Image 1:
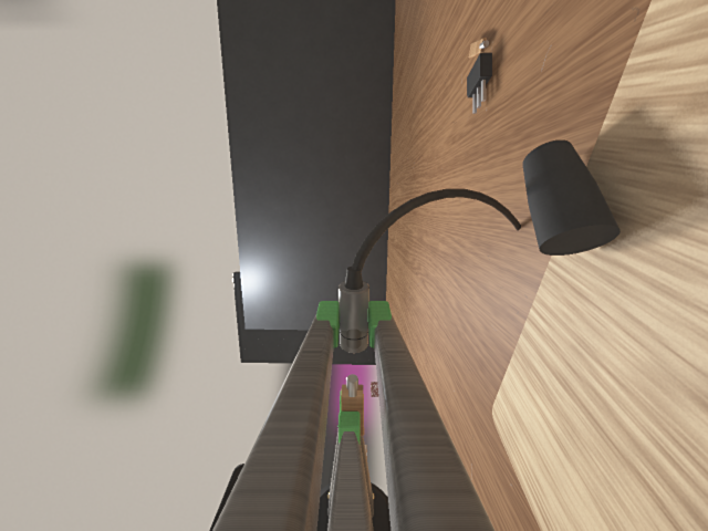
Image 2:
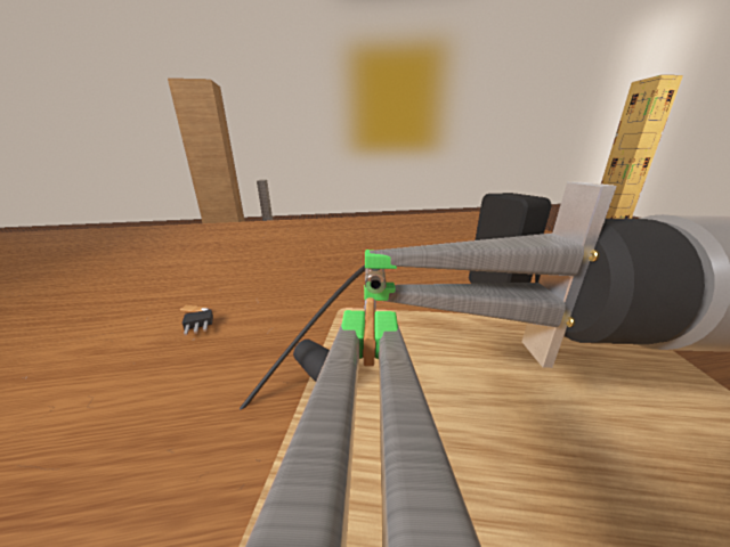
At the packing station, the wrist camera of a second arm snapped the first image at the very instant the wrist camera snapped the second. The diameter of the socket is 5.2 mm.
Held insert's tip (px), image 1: (352, 378)
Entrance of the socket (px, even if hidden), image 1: (353, 344)
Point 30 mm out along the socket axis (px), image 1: (353, 403)
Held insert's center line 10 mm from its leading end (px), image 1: (352, 396)
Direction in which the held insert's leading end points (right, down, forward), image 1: [0.00, -0.92, -0.39]
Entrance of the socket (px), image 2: (375, 284)
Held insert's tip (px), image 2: (370, 302)
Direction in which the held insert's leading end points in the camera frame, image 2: [0.03, -0.38, 0.92]
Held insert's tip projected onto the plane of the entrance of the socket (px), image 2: (370, 283)
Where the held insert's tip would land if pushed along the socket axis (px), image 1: (352, 340)
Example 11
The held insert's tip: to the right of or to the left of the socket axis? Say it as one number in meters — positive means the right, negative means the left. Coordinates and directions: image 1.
-0.0006
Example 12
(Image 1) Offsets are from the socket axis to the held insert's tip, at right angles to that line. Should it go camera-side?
Yes.
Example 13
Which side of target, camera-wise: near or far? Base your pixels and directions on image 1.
Far.
